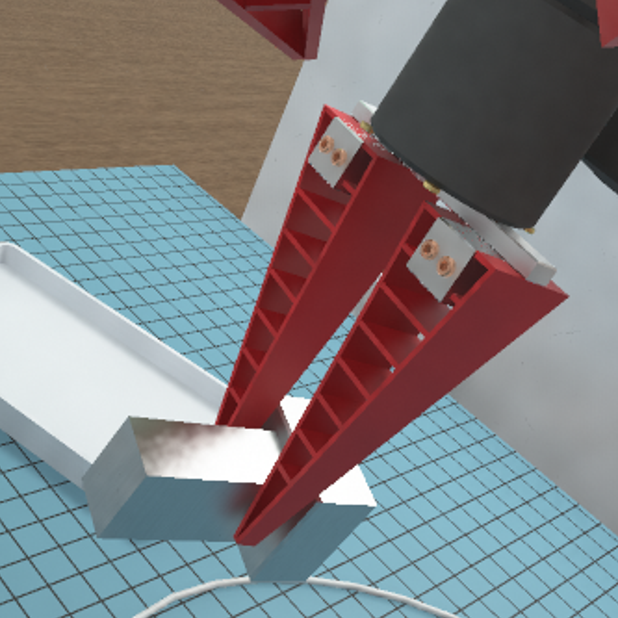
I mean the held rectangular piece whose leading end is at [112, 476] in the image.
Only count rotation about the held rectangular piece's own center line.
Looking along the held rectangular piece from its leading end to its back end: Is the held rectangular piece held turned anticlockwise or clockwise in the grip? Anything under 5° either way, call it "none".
Clockwise
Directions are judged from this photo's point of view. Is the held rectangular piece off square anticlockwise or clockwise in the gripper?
Clockwise
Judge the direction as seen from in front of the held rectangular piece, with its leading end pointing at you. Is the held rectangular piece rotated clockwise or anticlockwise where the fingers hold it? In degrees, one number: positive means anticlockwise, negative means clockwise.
-11
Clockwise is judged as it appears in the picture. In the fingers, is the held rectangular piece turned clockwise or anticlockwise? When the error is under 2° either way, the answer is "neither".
Clockwise
